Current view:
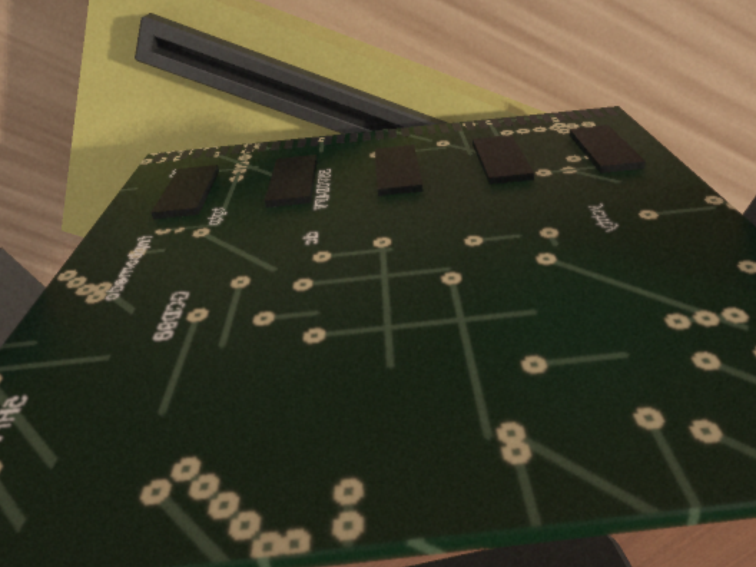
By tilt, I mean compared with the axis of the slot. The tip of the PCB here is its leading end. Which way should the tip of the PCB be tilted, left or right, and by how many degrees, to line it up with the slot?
Right, 4 degrees

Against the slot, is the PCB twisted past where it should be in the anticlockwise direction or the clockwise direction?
anticlockwise

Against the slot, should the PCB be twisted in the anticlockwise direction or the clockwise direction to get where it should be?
clockwise

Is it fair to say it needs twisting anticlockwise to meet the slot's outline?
No
